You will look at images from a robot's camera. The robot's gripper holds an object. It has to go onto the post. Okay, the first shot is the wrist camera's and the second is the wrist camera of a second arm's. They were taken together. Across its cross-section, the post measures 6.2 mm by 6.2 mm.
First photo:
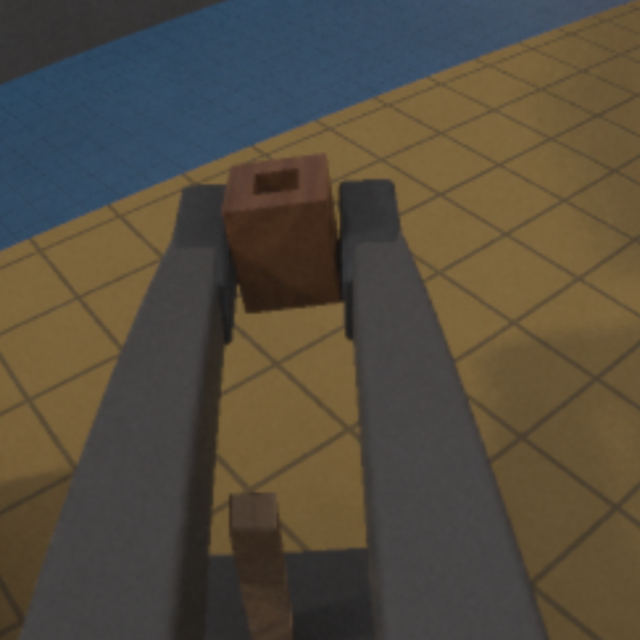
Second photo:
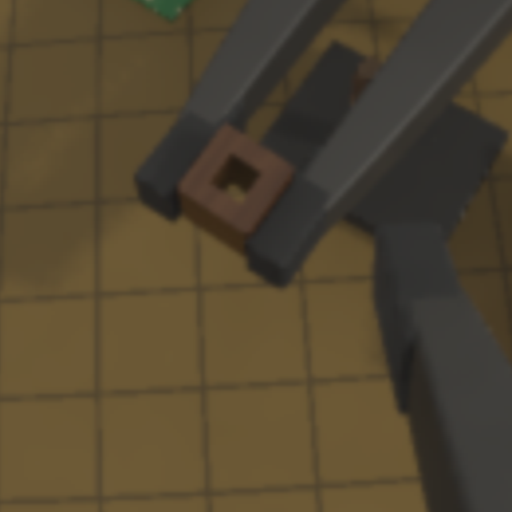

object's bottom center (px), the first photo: [295, 281]
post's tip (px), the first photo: [252, 509]
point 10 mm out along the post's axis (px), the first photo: [244, 461]
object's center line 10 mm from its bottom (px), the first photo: [285, 230]
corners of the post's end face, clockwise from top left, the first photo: [229, 492], [275, 490], [276, 528], [228, 530]
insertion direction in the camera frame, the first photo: [0.00, 0.82, 0.57]
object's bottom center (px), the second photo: [236, 207]
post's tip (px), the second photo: [372, 69]
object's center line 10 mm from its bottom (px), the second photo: [235, 192]
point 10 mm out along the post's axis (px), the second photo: [376, 44]
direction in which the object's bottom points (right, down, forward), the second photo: [-0.03, 0.23, 0.97]
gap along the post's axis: 1.7 mm
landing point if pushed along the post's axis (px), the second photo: [236, 210]
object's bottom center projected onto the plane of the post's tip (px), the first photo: [295, 289]
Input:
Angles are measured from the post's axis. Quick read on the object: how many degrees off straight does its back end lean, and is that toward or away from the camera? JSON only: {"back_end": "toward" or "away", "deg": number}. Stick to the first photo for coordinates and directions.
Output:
{"back_end": "away", "deg": 5.8}
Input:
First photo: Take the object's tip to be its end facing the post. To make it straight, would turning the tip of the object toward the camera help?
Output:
No
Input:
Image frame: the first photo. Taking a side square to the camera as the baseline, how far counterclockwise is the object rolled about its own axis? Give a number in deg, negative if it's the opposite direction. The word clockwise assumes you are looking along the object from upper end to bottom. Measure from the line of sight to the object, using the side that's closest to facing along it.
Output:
-7.0
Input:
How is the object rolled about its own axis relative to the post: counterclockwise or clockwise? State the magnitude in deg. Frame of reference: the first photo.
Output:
1.7 degrees clockwise
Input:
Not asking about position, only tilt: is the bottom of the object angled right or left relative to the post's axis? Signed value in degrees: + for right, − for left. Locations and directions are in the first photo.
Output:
5.9
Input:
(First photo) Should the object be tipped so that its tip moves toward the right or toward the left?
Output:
Its tip should move toward the left.
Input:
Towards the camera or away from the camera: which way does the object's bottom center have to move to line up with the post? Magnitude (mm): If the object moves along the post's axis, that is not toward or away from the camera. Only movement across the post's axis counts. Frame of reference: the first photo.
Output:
43.9 mm towards
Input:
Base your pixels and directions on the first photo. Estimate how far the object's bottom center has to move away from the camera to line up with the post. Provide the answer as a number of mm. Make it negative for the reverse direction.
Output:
-43.9
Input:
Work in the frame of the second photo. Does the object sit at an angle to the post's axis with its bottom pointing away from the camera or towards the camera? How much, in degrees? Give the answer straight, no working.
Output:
7.8 degrees away
